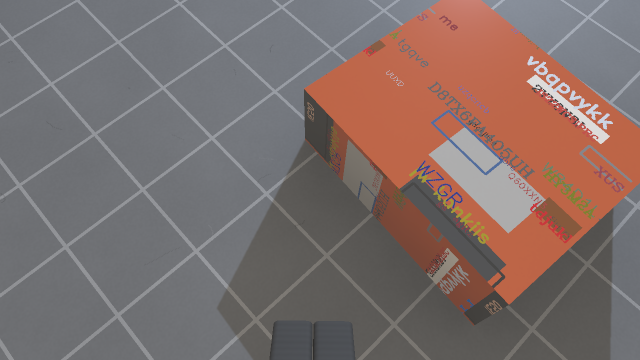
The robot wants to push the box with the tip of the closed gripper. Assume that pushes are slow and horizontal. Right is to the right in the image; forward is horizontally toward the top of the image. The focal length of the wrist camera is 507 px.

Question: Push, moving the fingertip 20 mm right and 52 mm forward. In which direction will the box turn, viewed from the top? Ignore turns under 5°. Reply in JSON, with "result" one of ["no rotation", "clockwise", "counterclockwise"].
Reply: {"result": "clockwise"}

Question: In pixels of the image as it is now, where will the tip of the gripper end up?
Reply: (386, 138)

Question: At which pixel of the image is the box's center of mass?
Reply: (468, 145)

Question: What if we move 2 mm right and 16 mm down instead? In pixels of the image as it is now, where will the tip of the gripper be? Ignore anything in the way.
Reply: (321, 347)
